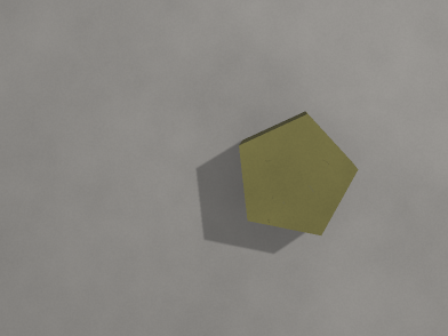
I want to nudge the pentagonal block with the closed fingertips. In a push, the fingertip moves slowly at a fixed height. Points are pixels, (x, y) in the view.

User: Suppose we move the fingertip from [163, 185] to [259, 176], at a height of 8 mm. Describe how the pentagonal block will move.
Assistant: It slides along with almost no turn.
